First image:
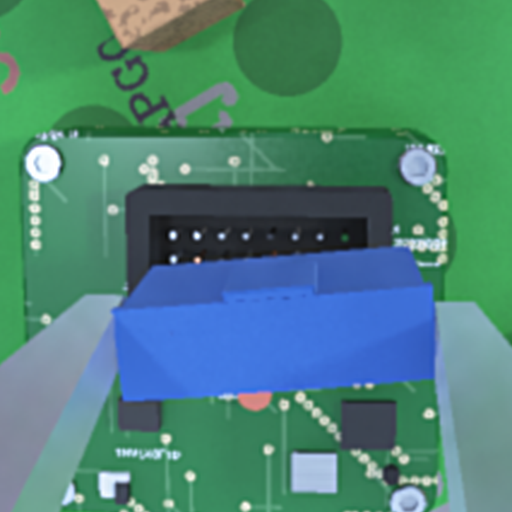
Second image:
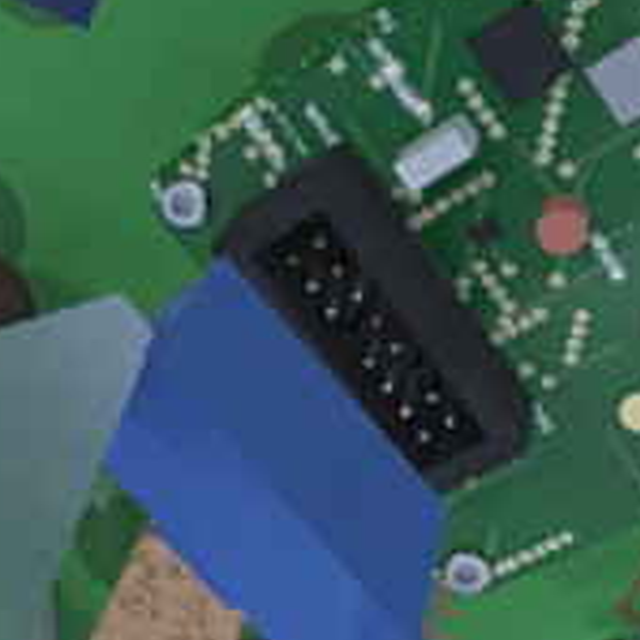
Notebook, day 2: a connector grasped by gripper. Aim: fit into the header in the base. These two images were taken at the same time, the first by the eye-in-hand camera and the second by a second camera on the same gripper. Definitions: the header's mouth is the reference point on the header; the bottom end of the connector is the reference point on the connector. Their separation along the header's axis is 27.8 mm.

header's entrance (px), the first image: (257, 250)
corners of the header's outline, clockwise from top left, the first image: (148, 214), (368, 217), (367, 285), (149, 281)
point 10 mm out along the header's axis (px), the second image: (356, 384)
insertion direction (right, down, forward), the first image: [0.03, -0.11, 0.99]
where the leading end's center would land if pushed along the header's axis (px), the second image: (351, 305)

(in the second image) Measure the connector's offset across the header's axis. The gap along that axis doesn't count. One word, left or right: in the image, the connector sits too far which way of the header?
left

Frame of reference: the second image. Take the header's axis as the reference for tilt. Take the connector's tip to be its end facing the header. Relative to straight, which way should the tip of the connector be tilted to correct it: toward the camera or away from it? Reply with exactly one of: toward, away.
toward
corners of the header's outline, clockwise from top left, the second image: (248, 255), (320, 208), (489, 438), (416, 476)

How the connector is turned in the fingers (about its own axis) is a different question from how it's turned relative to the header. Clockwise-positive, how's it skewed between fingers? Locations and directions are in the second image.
-5°

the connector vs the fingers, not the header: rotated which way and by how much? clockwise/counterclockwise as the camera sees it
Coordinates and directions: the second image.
counterclockwise, 5°
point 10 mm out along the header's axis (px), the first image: (251, 260)

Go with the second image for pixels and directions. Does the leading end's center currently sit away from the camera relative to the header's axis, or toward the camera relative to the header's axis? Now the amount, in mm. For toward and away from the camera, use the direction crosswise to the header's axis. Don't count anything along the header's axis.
toward, 4.6 mm

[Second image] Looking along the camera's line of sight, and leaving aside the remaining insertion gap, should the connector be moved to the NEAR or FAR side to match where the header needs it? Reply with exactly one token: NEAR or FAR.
FAR
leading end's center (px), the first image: (283, 293)
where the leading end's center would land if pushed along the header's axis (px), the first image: (294, 259)

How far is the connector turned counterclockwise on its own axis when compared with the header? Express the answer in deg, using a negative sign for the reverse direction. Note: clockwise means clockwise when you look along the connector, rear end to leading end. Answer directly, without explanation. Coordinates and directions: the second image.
5
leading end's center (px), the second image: (303, 410)
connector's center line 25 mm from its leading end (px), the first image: (274, 343)
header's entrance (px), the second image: (370, 348)
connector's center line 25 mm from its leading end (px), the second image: (246, 532)
